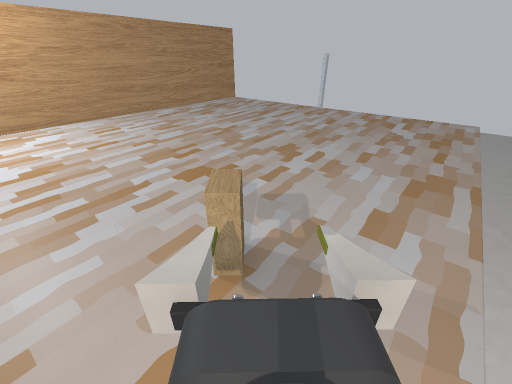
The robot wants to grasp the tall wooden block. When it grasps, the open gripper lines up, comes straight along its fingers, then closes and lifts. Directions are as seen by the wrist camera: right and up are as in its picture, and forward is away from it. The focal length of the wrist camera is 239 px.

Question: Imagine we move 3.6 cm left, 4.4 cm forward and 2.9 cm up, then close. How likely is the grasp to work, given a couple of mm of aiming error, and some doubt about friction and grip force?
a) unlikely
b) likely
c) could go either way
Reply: a

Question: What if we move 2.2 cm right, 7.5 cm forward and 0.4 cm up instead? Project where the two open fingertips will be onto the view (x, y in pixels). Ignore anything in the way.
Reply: [250, 214] and [319, 213]

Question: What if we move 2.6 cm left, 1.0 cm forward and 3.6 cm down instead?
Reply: [184, 276] and [279, 275]
